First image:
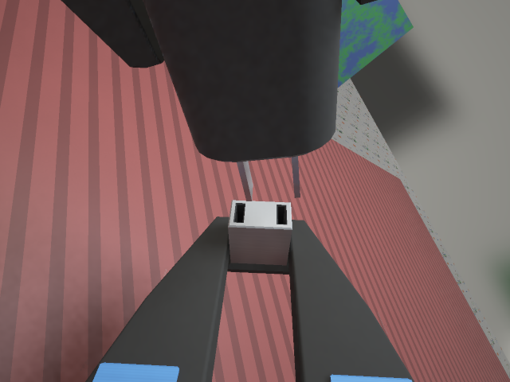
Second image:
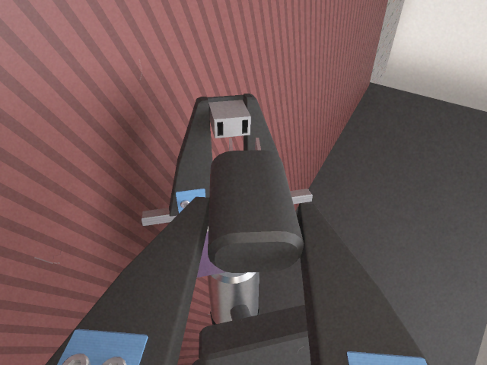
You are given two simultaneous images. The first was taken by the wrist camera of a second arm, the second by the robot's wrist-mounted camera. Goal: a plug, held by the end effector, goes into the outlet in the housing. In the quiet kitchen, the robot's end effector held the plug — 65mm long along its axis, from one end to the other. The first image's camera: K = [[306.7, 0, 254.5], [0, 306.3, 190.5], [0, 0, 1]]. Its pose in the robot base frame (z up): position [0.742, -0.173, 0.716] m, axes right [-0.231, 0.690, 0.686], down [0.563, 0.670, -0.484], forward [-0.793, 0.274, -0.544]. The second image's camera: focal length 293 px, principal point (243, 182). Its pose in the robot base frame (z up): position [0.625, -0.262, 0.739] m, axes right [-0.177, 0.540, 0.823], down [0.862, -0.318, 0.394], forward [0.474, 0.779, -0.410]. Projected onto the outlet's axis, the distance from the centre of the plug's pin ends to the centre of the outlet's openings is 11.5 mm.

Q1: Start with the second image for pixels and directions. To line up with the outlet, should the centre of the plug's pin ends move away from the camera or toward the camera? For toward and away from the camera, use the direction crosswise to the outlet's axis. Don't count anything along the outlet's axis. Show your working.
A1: The second image: tip at (243, 142), outlet at (232, 127)
The first image: tip at (273, 191), outlet at (260, 213)
Let g be the gap along the axis, d the offset away from the second image's camera, and s the offset to the right in the second image
s ≈ 2.3 mm
In the second image it looks 8.6 mm out along the axis: 0.52 g + 0.85 d - 0.01 s = 8.6
In the first image it looks 6.0 mm out along the axis: 0.66 g - 0.71 d + 0.25 s = 6.0
Solving: g = 11.5 mm, d = 3.1 mm
So: Toward
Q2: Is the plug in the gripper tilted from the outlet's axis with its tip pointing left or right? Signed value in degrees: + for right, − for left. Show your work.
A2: Tip at (243, 142)
50 mm back along its center line: (252, 222)
If it were straight, that would be at (274, 218)
The difference has a component of 22.3 px left
At about 2.82 px/mm, that's 22.3 / 2.82 = 7.9 mm
Its back end leans asin(7.9 / 50) = 9° that way, so its tip points right
So: 9
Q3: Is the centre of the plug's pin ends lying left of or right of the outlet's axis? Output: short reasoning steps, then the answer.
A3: Tip at (243, 142), outlet at (232, 127)
Gap along the axis ≈ 11.5 mm
Pushed straight in, it lands at (238, 130)
Its miss has a component of 4.5 px right
Scale that way ≈ 1.97 px/mm
Offset = 4.5 / 1.97 = 2.3 mm
So: Right
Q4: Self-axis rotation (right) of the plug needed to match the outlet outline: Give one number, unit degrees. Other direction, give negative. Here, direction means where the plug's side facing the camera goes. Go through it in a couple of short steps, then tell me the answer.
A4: Across its tip, its midline runs from (228, 143) to (258, 142)
Matched to the outlet, that would run from (228, 143) to (258, 142)
So it's rolled about 0°
So: 0
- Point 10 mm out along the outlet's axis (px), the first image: (261, 189)
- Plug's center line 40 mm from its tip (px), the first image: (249, 37)
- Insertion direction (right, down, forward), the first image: [-0.01, 0.71, 0.71]
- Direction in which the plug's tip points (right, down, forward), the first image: [0.15, 0.69, 0.71]
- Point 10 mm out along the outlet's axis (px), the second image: (236, 138)
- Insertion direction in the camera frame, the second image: [-0.22, -0.64, 0.74]
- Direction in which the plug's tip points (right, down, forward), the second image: [-0.06, -0.67, 0.74]
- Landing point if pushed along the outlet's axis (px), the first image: (271, 219)
